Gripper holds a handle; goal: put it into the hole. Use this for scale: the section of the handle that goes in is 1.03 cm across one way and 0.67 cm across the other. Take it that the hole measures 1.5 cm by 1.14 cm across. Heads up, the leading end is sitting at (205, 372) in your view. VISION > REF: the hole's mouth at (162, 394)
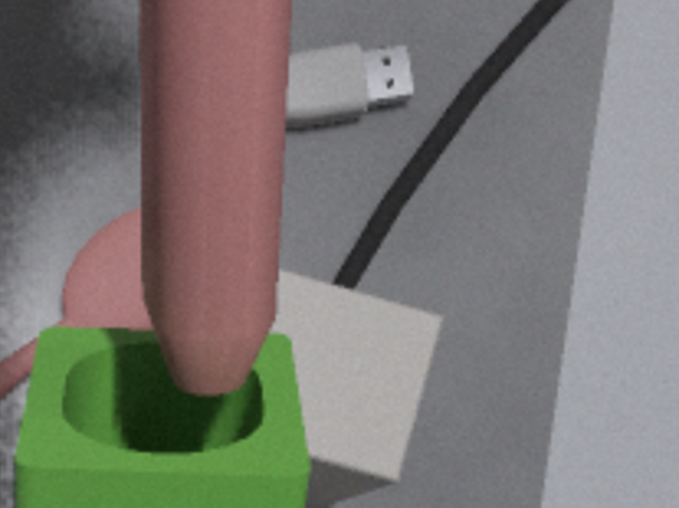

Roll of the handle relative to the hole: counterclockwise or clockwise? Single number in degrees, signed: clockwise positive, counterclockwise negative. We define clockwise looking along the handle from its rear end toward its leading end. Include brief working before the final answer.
Across its leading end, its midline runs from (170, 375) to (240, 368)
Matched to the hole, that would run from (170, 372) to (241, 371)
So it's rolled about 10° counterclockwise
Answer: -10
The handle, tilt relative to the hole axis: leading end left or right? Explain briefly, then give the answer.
Leading end at (205, 372)
10 mm back along its center line: (209, 193)
If it were straight, that would be at (220, 193)
The difference has a component of 10.7 px left
At about 19.17 px/mm, that's 10.7 / 19.17 = 0.6 mm
Its rear end leans asin(0.6 / 10) = 3° that way, so its leading end points right
Answer: right
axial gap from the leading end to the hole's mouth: 1.4 mm
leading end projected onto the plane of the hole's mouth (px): (203, 394)
